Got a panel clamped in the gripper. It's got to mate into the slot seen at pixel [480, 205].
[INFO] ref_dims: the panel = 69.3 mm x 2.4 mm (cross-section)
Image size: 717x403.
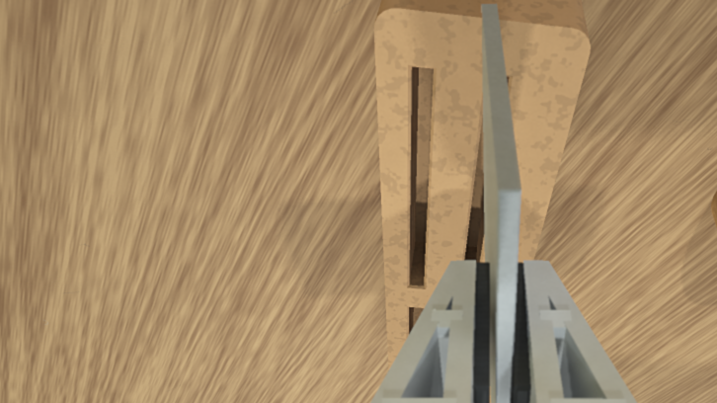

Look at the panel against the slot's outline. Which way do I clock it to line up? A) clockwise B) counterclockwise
A
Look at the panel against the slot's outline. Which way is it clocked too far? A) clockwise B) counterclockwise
B
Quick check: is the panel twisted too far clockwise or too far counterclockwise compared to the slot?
counterclockwise
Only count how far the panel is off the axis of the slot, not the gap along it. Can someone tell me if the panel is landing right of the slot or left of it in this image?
It's landing right of it.
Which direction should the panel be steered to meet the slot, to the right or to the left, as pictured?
It should be steered to the left.
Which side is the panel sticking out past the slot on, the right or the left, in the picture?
right
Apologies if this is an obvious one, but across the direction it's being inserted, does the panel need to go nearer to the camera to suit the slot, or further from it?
further
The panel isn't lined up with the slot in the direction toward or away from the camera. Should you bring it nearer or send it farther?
Farther
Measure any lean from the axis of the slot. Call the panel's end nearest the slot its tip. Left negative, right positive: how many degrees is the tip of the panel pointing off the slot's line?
-3°
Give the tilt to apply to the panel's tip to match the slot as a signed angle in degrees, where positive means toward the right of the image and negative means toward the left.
+3°
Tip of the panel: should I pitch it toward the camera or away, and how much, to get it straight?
Toward, 3°
